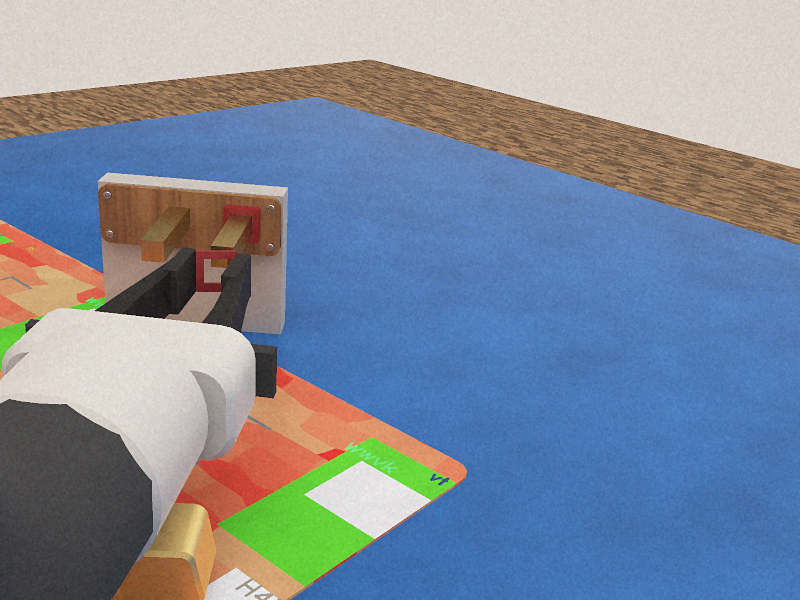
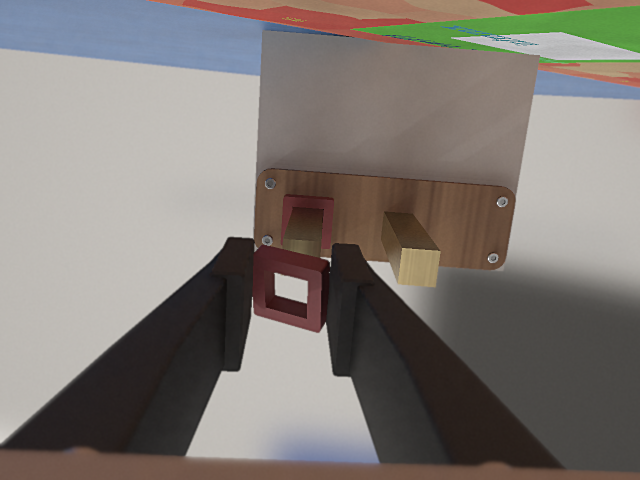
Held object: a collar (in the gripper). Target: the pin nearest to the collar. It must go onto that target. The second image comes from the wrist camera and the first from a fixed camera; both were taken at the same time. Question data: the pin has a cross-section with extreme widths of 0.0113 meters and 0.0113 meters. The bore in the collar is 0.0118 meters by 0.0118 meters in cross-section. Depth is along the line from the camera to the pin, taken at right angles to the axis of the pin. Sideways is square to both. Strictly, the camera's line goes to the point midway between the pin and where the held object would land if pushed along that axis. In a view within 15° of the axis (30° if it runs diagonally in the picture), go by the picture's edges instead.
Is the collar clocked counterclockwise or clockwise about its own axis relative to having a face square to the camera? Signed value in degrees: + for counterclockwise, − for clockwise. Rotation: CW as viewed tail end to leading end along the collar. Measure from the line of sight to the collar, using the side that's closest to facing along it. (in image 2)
30
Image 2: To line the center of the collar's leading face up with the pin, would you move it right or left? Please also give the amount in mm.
0.4 mm right
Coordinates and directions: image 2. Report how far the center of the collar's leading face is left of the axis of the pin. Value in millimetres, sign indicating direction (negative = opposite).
0.4
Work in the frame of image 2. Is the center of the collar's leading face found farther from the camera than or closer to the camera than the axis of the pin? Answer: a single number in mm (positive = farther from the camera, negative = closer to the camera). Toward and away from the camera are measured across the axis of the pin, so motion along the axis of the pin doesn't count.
0.8
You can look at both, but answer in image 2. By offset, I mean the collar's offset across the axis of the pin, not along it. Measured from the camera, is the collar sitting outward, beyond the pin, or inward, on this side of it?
Outward
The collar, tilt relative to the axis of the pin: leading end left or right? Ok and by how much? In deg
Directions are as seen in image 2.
18° right
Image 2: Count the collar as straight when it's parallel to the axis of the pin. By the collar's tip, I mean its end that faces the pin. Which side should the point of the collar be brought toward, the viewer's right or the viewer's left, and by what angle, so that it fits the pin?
The viewer's left, 18°
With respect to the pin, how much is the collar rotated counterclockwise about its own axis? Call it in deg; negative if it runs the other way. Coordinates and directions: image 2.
0
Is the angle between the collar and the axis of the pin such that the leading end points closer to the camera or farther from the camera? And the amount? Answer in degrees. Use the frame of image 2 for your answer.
19° closer
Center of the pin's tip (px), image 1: (222, 257)
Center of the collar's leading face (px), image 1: (215, 270)
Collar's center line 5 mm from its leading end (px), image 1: (216, 271)
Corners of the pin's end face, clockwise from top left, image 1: (210, 245), (233, 247), (233, 268), (211, 266)
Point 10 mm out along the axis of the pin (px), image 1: (217, 264)
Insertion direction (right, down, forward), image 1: [0.04, -0.41, 0.91]
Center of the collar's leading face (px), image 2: (295, 282)
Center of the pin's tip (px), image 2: (300, 258)
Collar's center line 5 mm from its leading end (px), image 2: (287, 292)
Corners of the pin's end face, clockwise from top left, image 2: (282, 238), (321, 241), (318, 278), (280, 275)
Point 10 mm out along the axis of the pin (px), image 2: (299, 269)
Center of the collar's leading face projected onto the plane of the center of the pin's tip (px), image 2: (299, 260)
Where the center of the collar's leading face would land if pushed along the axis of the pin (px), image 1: (223, 255)
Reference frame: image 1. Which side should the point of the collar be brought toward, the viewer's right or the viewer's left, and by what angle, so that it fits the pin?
The viewer's right, 10°
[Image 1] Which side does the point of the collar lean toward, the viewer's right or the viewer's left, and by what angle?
The viewer's left, 10°
